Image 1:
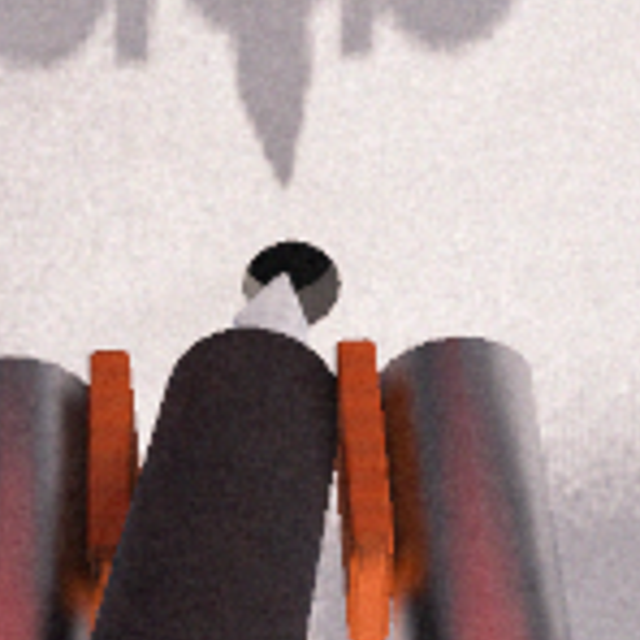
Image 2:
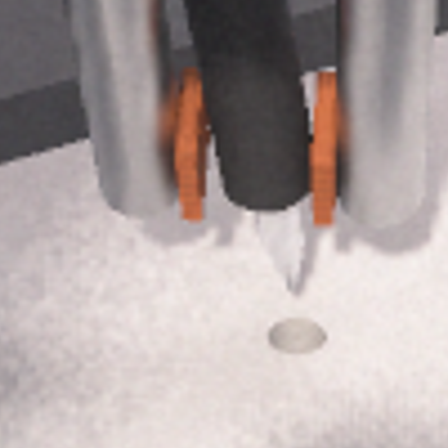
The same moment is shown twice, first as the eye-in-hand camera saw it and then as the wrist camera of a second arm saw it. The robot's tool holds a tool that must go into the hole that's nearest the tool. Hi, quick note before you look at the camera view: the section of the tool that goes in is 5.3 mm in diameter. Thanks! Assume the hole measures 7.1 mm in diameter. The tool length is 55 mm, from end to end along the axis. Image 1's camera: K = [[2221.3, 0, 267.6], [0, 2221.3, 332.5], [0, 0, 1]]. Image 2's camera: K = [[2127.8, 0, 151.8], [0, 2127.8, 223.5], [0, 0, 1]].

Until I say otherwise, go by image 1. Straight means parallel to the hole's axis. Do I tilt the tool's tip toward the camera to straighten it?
No.
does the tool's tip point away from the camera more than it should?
no
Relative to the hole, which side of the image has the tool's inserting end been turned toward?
Right
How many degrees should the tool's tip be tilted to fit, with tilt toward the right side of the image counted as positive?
-9°
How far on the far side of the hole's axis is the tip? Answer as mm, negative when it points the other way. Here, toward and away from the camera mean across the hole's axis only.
-2.9
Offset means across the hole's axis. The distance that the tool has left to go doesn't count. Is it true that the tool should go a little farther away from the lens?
Yes
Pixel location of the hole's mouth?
(291, 285)
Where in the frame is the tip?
(283, 278)
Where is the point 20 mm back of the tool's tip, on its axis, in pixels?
(248, 430)
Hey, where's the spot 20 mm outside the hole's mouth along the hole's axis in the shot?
(305, 416)
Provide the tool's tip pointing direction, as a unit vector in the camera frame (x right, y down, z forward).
[0.11, -0.49, 0.86]
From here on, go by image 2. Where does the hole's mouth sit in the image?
(296, 336)
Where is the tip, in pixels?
(292, 290)
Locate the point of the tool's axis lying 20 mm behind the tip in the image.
(267, 159)
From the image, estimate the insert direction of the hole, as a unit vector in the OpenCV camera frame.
[0.03, 0.81, 0.59]
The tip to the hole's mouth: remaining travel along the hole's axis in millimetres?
4.8 mm
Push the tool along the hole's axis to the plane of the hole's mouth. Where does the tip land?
(292, 321)
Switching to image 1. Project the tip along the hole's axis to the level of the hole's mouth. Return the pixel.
(280, 250)
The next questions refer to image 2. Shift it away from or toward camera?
Toward
